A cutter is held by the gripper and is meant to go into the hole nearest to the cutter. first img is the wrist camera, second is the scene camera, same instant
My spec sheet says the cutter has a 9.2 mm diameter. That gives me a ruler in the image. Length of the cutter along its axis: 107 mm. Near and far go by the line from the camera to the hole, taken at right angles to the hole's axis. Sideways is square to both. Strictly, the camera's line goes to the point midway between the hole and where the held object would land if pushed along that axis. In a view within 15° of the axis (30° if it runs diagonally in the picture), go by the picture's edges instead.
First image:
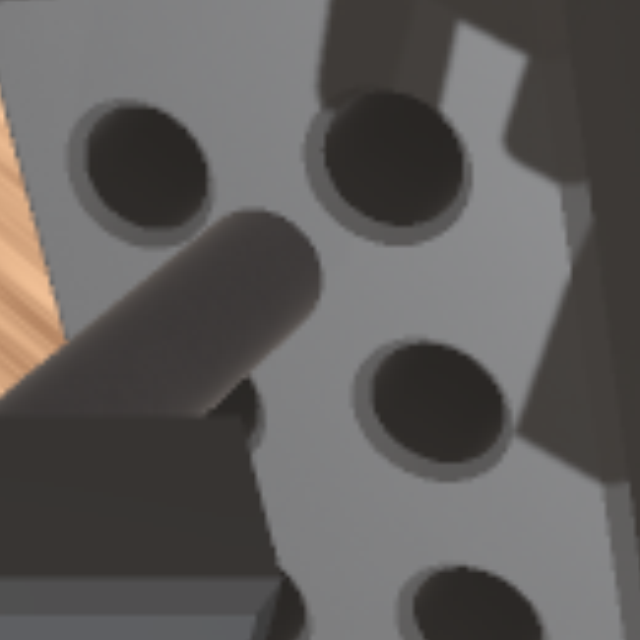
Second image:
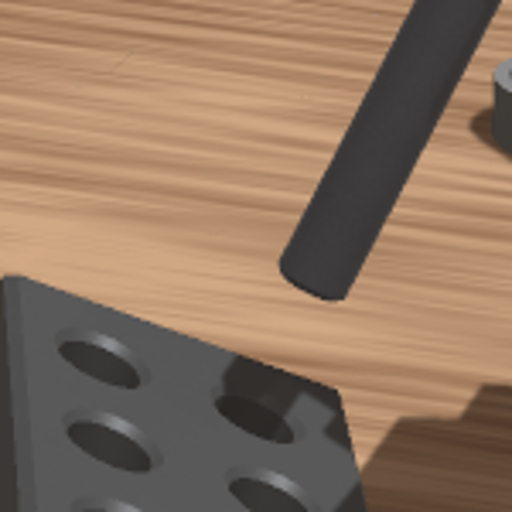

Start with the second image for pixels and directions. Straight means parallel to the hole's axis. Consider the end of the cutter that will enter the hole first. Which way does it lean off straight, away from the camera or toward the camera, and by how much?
Toward the camera, 9.3°
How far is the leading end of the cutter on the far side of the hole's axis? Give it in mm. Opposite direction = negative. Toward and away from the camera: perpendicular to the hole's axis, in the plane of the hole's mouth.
0.9
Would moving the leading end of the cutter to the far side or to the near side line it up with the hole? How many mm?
0.9 mm to the near side
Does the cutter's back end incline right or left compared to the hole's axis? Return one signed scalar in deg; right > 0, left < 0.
1.6
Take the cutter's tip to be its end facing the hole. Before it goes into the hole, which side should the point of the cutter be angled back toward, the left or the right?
It should be angled back toward the right.
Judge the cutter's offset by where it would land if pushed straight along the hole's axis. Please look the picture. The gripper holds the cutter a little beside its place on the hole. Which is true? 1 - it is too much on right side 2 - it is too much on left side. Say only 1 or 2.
2
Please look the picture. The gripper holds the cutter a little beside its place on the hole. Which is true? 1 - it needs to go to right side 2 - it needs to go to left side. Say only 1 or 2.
1
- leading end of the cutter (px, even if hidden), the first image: [263, 269]
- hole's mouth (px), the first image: [386, 166]
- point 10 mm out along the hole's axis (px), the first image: [325, 233]
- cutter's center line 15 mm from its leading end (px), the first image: [168, 351]
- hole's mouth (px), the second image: [257, 413]
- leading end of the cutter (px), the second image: [308, 286]
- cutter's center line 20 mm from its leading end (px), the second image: [384, 141]
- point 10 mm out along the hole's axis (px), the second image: [291, 344]
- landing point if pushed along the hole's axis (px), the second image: [249, 406]
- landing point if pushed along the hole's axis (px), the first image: [371, 151]
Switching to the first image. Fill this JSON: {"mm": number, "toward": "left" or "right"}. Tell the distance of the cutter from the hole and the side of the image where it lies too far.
{"mm": 1.5, "toward": "left"}
